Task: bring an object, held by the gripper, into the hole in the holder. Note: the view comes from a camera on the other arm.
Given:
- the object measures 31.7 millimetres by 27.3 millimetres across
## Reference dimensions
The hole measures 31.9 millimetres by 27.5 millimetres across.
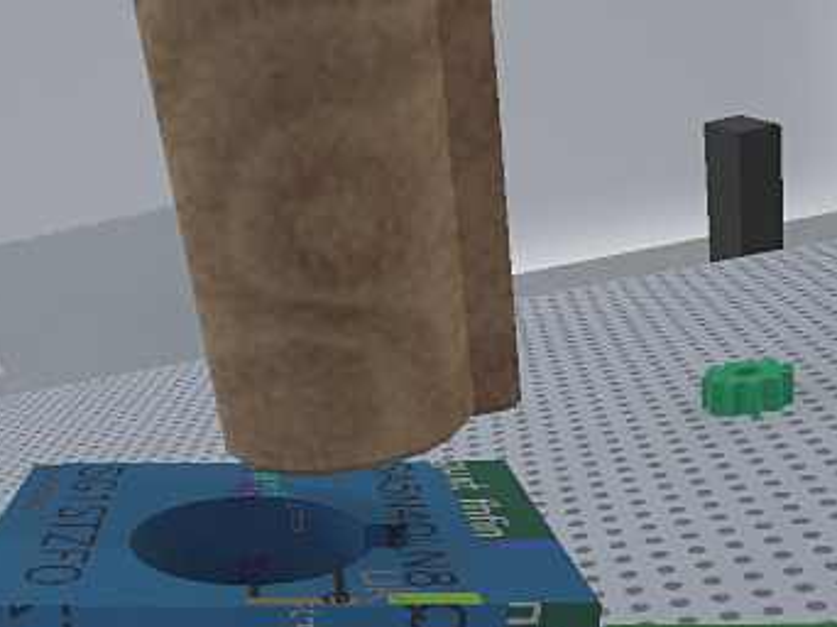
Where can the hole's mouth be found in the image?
(250, 536)

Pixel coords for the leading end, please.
(349, 431)

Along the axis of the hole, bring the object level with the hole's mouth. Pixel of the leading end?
(346, 534)

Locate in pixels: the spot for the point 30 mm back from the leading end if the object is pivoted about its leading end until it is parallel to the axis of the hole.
(357, 131)

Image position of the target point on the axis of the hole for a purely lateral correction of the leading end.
(249, 433)

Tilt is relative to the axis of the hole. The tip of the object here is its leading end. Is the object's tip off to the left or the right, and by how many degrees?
The right, 10°

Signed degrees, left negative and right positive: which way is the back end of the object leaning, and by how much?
-10°

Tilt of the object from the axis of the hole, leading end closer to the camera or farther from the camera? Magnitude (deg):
farther, 3°

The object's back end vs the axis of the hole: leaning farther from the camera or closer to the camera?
closer

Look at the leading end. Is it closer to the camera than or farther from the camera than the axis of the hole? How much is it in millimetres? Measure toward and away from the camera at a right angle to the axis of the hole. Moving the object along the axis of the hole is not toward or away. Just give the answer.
farther, 1 mm
